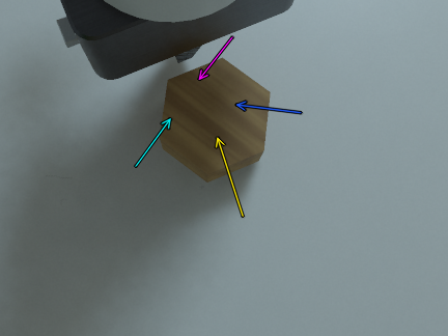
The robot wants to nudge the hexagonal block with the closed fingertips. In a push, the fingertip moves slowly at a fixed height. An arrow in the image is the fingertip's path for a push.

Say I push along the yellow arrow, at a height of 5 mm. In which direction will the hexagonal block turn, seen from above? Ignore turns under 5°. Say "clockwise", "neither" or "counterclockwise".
neither
